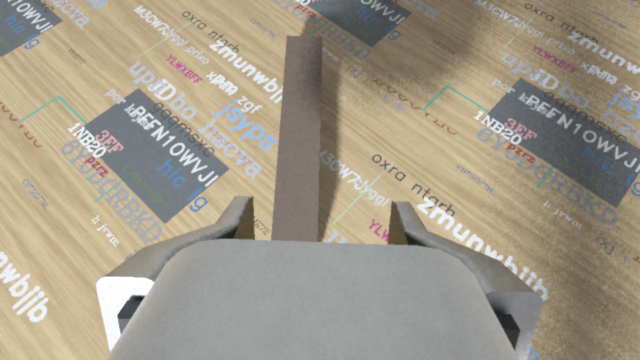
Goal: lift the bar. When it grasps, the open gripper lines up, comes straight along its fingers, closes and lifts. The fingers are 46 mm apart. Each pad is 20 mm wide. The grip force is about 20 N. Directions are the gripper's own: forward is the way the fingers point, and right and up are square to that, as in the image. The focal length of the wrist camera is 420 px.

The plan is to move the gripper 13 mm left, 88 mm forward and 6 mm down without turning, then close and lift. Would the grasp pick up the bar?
Yes

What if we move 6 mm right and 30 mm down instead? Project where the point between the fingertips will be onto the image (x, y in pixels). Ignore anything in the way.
(336, 297)

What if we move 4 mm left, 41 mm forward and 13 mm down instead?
(312, 206)

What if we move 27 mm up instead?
(324, 150)

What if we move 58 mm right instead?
(492, 231)

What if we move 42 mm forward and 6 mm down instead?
(322, 190)

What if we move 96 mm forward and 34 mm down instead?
(322, 197)

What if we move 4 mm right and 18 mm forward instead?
(333, 202)
